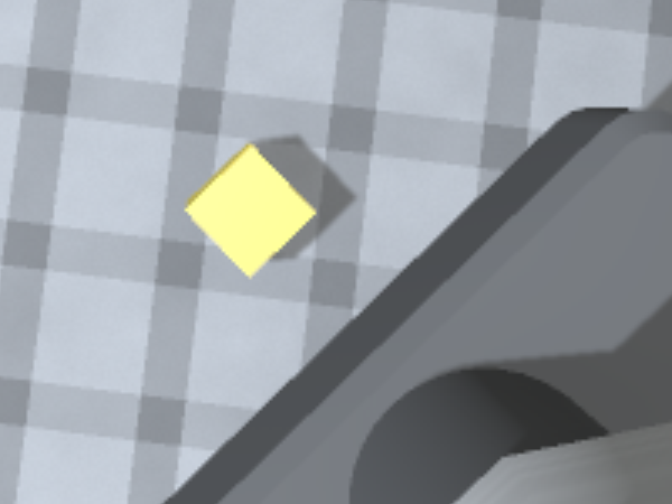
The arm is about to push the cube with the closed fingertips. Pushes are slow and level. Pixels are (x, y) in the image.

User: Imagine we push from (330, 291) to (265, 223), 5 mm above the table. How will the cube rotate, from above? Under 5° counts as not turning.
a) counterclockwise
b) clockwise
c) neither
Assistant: c
